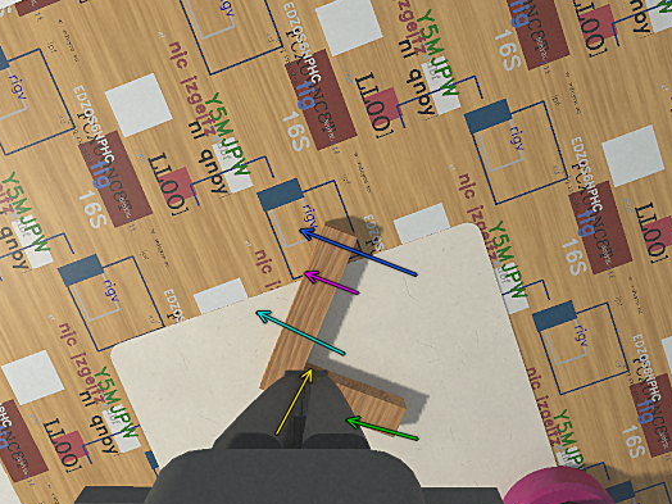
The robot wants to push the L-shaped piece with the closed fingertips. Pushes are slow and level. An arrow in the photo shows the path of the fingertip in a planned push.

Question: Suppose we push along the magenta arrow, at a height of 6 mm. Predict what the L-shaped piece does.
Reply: It slides, and turns counterclockwise by about 20° (seen from above).
